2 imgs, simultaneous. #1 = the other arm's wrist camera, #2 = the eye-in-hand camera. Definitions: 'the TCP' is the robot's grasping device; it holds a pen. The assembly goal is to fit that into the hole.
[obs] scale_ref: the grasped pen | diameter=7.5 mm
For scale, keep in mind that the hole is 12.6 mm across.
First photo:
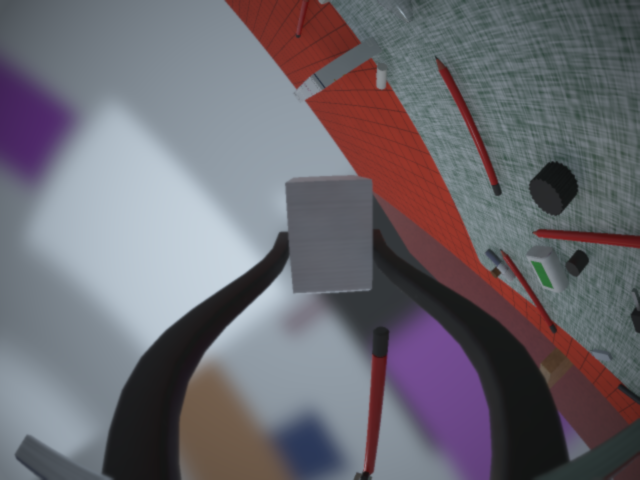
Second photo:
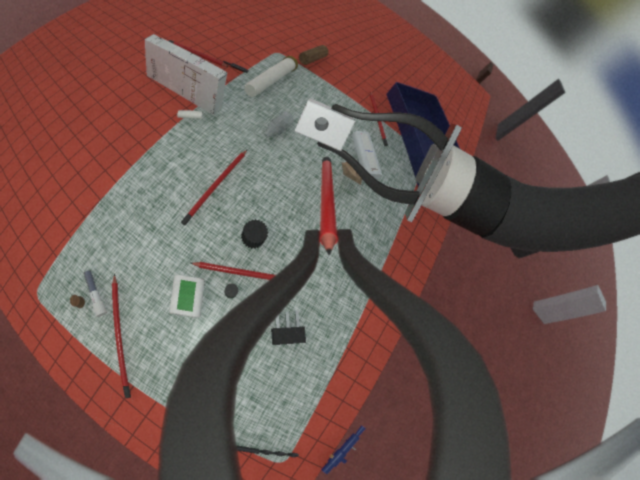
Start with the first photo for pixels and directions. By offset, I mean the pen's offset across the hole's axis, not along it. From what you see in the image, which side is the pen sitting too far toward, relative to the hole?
The right

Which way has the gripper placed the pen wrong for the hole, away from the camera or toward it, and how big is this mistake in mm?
Toward the camera, 11.7 mm.

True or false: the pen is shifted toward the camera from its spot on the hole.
True

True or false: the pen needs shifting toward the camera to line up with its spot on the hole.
False
